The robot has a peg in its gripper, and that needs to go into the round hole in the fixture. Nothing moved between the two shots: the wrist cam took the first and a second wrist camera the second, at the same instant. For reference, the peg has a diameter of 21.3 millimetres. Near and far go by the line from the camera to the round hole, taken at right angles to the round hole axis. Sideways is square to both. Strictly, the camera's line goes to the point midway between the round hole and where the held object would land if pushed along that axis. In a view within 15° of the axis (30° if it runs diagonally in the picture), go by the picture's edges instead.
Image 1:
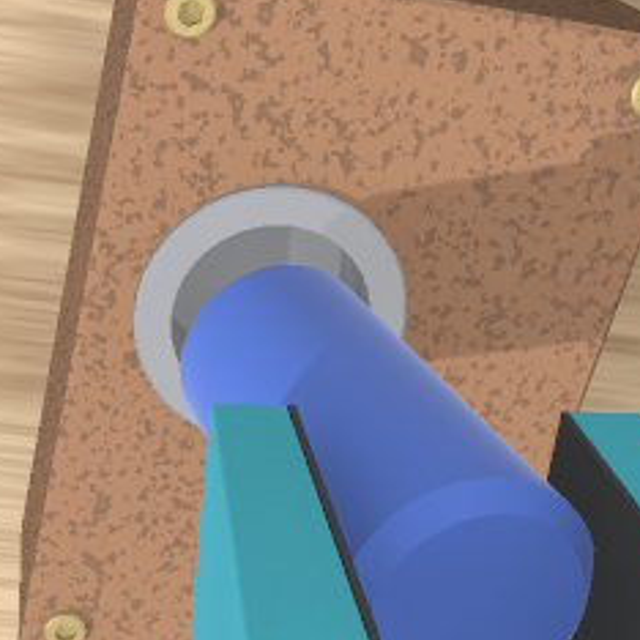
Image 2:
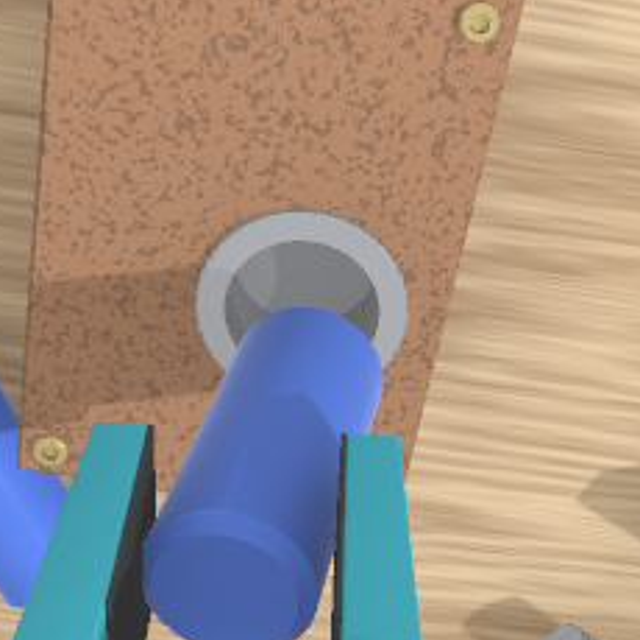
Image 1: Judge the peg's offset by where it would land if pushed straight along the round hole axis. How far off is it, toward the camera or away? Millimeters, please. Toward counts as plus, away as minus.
+2.3 mm
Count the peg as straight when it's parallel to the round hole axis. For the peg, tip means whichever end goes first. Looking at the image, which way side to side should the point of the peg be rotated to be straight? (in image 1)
Right
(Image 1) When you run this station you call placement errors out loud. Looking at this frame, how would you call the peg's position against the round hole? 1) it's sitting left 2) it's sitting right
1
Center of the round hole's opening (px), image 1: (270, 321)
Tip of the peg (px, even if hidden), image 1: (270, 352)
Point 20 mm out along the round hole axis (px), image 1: (297, 393)
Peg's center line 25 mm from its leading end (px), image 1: (351, 454)
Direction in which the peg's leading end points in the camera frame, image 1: [-0.17, -0.46, 0.87]
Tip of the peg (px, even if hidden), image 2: (311, 366)
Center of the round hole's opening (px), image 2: (301, 312)
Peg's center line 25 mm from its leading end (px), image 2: (274, 463)
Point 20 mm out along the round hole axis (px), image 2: (296, 379)
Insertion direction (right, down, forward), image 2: [-0.01, -0.55, 0.84]
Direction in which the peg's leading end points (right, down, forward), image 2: [0.15, -0.55, 0.82]
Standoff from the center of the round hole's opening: 13.3 mm
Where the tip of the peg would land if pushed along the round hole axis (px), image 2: (314, 322)
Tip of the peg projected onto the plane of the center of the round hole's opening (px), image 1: (254, 307)
